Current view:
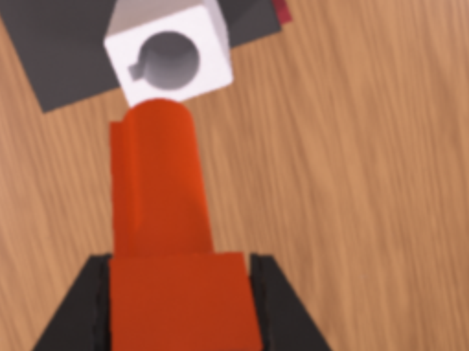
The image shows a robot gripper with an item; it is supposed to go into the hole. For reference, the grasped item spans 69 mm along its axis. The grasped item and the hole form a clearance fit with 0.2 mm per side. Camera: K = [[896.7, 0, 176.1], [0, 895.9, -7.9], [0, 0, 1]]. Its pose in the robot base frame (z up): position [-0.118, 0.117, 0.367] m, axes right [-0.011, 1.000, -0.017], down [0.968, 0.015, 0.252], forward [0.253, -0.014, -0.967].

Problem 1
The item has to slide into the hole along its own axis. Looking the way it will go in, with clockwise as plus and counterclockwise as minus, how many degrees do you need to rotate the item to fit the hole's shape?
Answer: -20°
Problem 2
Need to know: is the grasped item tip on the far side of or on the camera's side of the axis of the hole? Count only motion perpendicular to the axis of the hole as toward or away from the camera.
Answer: Far side
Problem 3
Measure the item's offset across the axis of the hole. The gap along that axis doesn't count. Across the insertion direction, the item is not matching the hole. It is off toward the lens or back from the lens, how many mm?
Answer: Back from the lens, 3.4 mm.
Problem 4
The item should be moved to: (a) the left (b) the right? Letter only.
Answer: b
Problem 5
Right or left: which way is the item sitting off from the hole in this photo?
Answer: left
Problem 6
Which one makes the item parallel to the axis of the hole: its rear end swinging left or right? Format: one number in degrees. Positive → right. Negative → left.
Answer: -7
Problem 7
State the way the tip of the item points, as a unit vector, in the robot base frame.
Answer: [-0.27, -0.11, -0.96]
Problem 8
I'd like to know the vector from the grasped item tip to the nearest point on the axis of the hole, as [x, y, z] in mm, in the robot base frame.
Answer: [-3.3, 1.6, 0.0]
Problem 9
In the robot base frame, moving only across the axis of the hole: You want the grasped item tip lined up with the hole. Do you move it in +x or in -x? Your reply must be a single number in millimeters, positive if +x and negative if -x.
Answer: -3.3
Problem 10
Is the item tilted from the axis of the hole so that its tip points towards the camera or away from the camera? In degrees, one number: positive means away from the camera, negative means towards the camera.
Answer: -15
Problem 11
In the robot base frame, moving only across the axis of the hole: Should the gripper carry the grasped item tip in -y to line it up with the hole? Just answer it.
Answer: No
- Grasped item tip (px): (157, 126)
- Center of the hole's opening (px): (168, 61)
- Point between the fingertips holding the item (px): (181, 286)
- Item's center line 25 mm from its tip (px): (166, 206)
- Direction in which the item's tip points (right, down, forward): [-0.09, -0.50, 0.86]
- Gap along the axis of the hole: 34.9 mm
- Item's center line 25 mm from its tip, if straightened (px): (152, 177)
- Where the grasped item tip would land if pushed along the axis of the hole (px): (162, 73)
